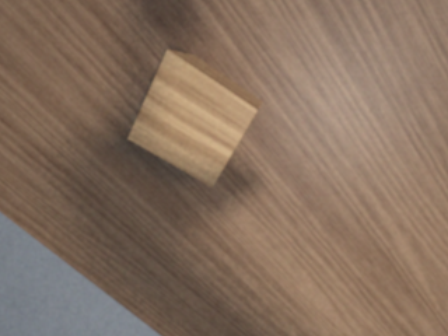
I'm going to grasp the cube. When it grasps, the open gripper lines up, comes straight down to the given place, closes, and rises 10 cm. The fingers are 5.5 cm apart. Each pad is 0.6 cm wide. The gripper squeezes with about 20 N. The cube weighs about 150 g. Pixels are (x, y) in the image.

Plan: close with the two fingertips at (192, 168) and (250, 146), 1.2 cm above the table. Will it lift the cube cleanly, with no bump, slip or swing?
No.
